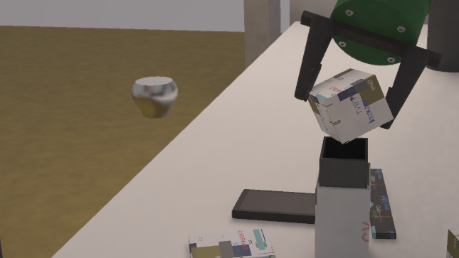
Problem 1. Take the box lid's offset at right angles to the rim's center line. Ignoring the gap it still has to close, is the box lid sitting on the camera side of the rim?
No
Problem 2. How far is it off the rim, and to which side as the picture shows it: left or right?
6.1 mm to the right
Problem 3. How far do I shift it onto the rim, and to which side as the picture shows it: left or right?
6.1 mm to the left
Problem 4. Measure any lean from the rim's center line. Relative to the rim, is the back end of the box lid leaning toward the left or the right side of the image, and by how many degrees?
Toward the left side, 23.8 degrees
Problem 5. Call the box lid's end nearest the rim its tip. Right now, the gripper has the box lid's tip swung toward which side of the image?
Right
